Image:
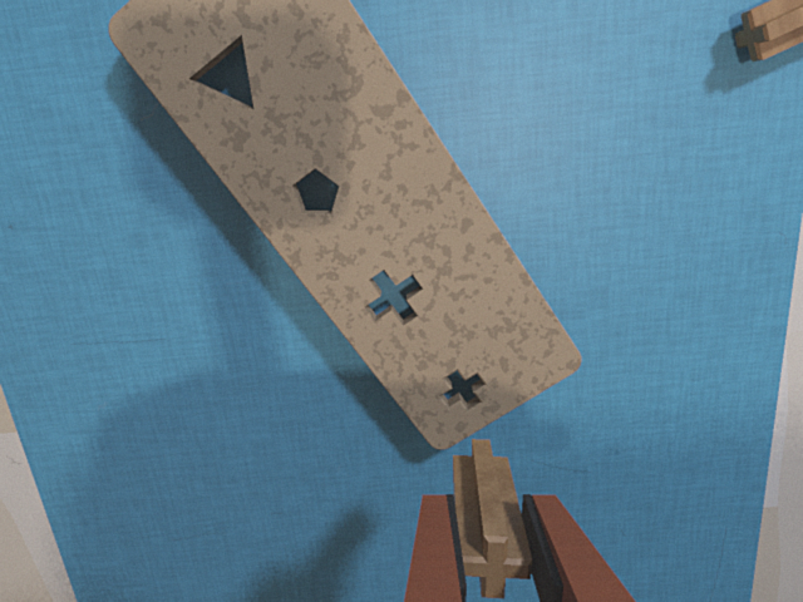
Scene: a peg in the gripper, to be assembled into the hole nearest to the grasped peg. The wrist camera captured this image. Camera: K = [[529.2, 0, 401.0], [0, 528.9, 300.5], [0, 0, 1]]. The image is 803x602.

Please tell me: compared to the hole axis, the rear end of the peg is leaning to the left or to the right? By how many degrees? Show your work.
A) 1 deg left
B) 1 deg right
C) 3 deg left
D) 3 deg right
Tip at [479, 462]
30 mm back along its center line: [490, 537]
If it were straight, that would be at [499, 545]
The difference has a component of 7.3 px to the left
At about 4.72 px/mm, that's 7.3 / 4.72 = 1.5 mm
Its rear end leans asin(1.5 / 30) = 3° that way, so its tip points to the right
=> C
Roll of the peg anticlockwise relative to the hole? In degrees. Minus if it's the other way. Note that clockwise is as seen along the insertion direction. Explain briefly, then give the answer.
Across its tip, its midline runs from [455, 461] to [503, 463]
Matched to the hole, that would run from [459, 473] to [500, 450]
So it's rolled about 35° clockwise
=> -35
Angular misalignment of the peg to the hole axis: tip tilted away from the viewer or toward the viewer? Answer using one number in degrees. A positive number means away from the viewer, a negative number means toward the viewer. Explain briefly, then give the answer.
If it were straight, the peg would be seen about 35° from end-on
It's seen about 31° from end-on
Its rear end leans 35 - 31 = 4° toward the viewer, so its tip points away from the viewer
=> +4
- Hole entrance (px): [462, 391]
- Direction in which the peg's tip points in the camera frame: [0.07, -0.24, 0.97]
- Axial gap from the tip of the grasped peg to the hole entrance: 41.1 mm
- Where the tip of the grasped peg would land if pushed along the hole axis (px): [462, 391]
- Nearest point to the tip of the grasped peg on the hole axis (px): [479, 462]
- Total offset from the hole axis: 0.1 mm
